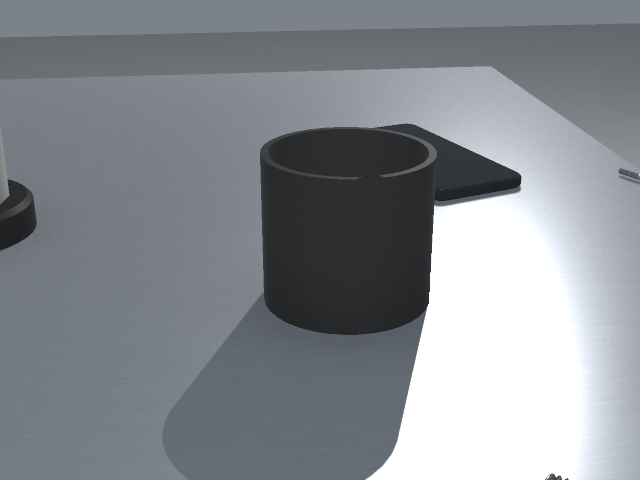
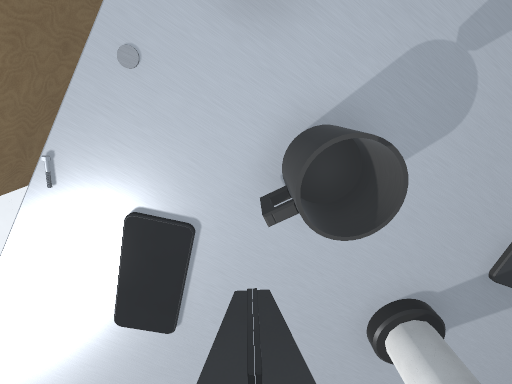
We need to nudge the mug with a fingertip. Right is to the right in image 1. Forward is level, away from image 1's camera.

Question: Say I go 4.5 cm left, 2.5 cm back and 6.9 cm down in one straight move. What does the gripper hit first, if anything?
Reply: Nothing
